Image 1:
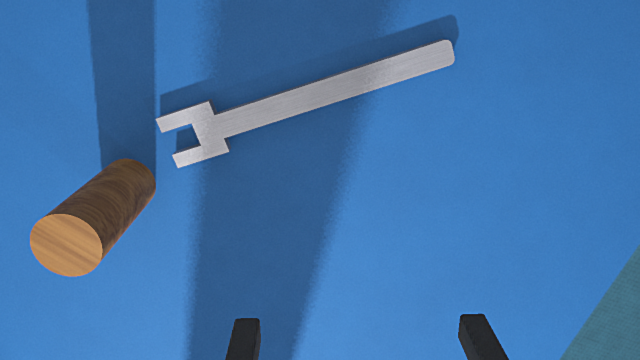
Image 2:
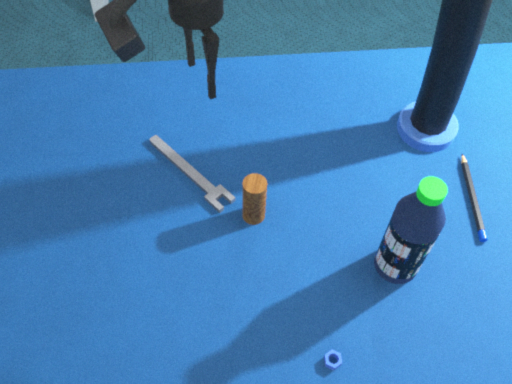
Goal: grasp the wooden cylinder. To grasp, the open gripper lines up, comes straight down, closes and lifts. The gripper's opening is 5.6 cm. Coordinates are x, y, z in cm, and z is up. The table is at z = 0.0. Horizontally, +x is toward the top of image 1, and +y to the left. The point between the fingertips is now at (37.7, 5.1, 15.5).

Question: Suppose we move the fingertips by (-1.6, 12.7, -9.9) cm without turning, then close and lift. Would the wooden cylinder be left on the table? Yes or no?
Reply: No

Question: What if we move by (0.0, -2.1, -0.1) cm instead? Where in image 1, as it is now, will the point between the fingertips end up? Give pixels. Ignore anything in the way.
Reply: (432, 325)

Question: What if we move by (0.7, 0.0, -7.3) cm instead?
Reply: (343, 202)
